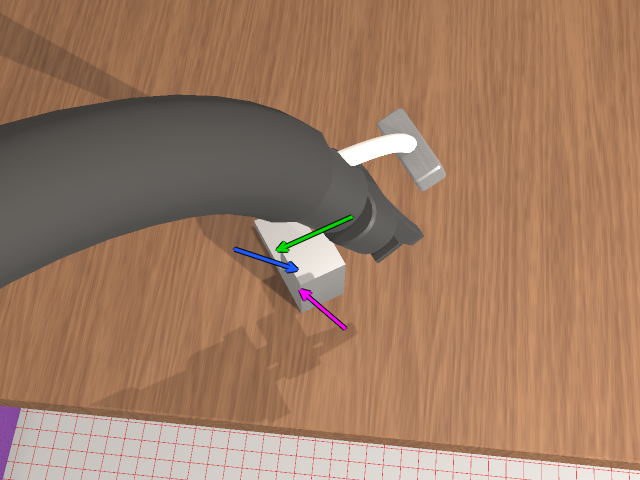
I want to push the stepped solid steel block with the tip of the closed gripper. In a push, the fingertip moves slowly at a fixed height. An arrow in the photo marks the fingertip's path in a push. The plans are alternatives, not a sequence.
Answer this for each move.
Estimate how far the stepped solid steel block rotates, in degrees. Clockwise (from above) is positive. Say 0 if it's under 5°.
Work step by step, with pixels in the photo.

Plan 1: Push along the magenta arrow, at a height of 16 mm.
Center of mass: (307, 263)
Path: (344, 328) to (301, 290)
Looking along the push, its line passes 23 mm left of the center of mass.
Pushing on the left turns it clockwise.
Answer: 20

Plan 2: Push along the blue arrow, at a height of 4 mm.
Center of mass: (307, 263)
Path: (235, 249) to (296, 269)
Looking along the push, its line passes 1 mm left of the center of mass.
The fingertip meets that side 47° from head-on, so it slides along it, and the force ends up left of the center of mass.
That turns it clockwise.
Answer: 11
